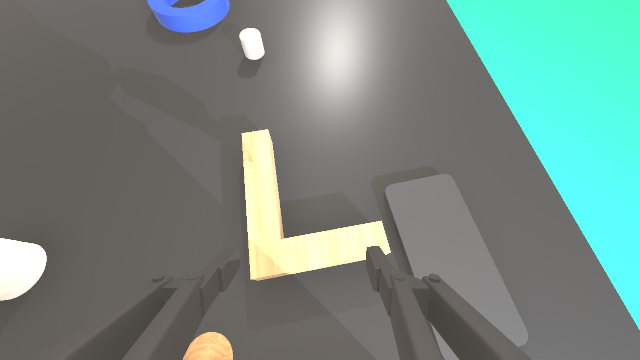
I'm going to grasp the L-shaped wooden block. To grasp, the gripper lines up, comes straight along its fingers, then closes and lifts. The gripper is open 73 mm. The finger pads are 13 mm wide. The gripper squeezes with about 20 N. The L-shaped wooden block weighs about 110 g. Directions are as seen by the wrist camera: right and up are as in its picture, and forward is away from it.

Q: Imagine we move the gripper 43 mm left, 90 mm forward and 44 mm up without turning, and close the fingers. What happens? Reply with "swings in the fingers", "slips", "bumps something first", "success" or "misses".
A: misses

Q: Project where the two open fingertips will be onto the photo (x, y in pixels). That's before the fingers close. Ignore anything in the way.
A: (225, 180) and (302, 180)
